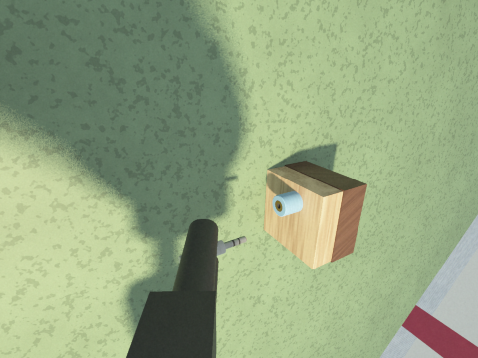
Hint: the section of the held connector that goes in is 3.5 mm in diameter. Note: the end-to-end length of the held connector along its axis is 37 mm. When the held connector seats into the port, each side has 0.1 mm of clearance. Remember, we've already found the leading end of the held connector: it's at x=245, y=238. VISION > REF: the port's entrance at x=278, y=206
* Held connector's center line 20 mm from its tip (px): x=211, y=250
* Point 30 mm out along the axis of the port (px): x=241, y=216
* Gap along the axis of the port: 40.7 mm
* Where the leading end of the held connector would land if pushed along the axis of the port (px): x=302, y=219
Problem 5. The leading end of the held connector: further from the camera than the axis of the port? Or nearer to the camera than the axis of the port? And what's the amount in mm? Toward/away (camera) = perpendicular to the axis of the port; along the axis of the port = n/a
18.5 mm nearer
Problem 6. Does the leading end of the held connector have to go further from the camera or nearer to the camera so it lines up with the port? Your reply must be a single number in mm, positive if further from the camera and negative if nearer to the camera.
+18.5
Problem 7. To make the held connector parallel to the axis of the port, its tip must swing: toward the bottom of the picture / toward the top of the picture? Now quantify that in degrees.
0°
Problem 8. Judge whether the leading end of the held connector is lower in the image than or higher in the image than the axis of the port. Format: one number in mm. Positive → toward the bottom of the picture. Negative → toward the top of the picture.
+12.5
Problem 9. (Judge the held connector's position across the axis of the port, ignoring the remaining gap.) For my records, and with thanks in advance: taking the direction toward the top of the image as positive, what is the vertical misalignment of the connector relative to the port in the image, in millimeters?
-12.5 mm
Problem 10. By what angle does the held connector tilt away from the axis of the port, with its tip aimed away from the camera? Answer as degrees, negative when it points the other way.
0
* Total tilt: 0°
